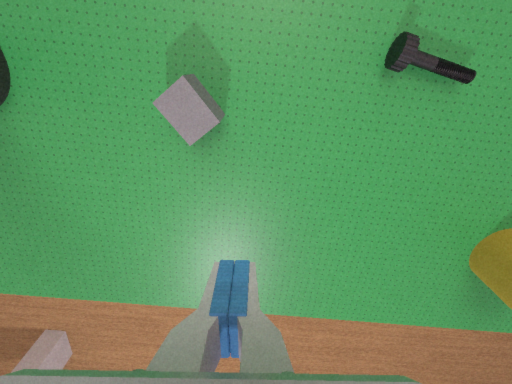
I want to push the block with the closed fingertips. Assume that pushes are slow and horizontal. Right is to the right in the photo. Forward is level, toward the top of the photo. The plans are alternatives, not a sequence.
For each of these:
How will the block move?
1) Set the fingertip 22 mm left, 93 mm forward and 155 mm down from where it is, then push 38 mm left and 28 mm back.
It slides, and turns counterclockwise by about 50° (seen from above).
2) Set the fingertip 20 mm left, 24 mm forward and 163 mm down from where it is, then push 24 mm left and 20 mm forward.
It slides along with almost no turn.
